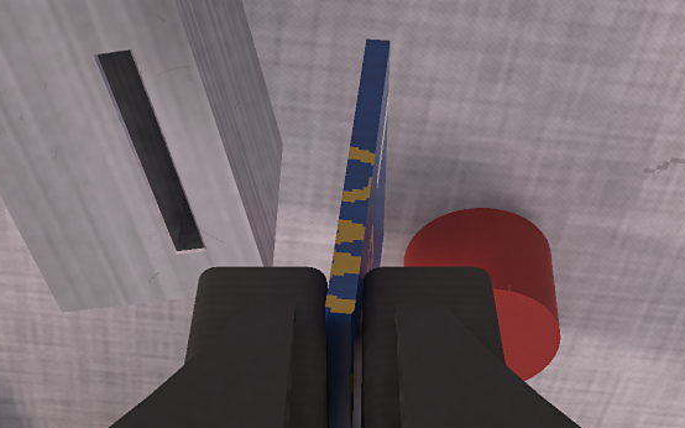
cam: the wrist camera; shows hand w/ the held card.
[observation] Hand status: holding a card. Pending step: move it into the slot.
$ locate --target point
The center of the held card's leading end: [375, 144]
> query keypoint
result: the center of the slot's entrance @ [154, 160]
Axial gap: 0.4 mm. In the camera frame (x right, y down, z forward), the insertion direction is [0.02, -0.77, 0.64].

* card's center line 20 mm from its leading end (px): [354, 300]
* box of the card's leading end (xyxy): [363, 37, 390, 236]
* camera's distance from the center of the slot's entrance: 12.4 cm
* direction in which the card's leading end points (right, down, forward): [0.10, -0.77, 0.63]
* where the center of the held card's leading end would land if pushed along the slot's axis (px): [375, 142]

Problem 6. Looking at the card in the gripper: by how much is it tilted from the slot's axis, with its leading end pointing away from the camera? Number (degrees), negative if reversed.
-1.3

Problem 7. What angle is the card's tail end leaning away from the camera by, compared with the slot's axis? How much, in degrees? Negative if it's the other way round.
+1.3

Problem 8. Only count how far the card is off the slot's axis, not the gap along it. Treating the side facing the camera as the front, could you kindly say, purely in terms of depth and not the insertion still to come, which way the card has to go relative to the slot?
Toward the back

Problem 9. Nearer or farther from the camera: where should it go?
farther

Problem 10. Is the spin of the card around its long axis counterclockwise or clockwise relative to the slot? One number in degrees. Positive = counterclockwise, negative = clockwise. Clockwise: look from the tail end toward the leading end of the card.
-10.6

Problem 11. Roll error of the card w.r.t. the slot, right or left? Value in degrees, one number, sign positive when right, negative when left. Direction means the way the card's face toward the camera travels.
+10.6

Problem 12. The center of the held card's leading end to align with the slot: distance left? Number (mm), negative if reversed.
+21

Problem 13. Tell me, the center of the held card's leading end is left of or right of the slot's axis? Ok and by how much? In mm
21 mm right

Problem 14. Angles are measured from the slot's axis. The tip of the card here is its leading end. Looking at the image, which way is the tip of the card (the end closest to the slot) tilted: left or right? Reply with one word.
right

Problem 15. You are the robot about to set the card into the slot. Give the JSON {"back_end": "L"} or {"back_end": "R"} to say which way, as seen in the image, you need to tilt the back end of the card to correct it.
{"back_end": "R"}
